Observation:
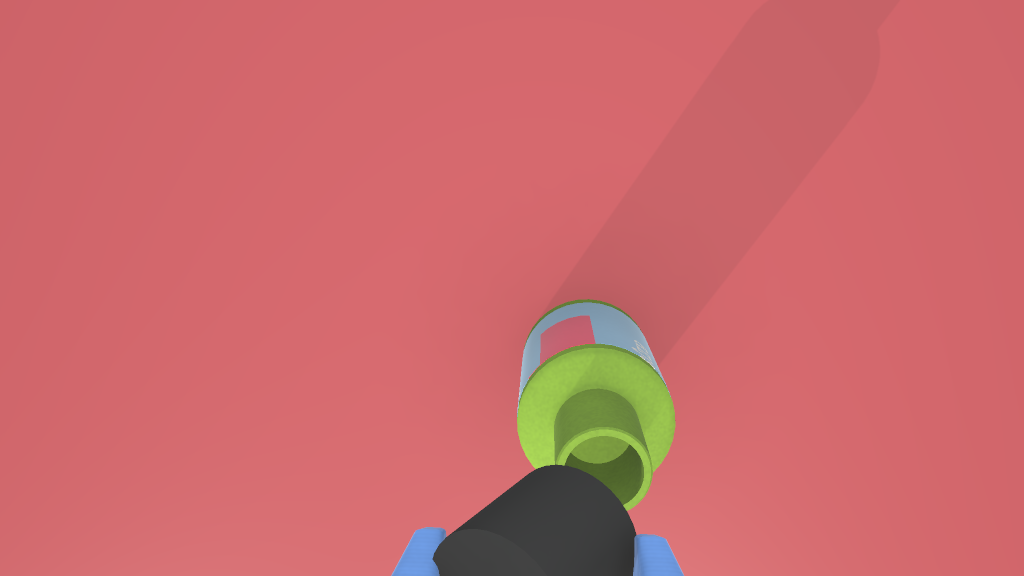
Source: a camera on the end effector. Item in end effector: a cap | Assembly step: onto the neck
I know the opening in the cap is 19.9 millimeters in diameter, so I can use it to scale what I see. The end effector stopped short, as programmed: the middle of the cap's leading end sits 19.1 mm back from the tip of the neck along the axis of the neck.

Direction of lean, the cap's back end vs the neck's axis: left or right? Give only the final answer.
Left

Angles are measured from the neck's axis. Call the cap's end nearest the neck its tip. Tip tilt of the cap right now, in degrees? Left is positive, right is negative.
-30.3°

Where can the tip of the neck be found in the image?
(603, 473)

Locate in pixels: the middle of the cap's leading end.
(573, 531)

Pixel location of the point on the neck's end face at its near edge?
(599, 427)

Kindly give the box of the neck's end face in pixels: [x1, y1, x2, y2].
[555, 427, 653, 517]

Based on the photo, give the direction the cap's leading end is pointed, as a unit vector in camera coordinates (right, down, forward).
[0.55, -0.20, 0.81]

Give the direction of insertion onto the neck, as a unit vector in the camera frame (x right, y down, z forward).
[0.05, -0.22, 0.97]

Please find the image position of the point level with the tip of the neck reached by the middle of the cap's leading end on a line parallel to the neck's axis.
(569, 475)
